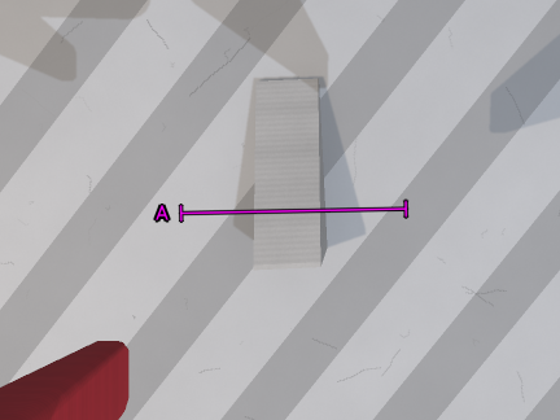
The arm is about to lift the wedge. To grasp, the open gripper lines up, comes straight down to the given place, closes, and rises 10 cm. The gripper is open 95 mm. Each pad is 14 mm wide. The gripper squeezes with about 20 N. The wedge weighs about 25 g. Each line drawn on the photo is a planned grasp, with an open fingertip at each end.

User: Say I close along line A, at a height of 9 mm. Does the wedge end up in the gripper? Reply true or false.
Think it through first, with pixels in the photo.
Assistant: Open fingertips: (181, 213) and (405, 208)
Way in: clear.
The fingers overlap it by 13 mm from their tips.
Width at the pads: 26 mm
Once gripped, the pads press on it head-on.
Weight: about 25 g
Center of mass: (290, 191), 9 mm horizontally from the middle of where it's gripped
The pads can hold that.
Answer: true
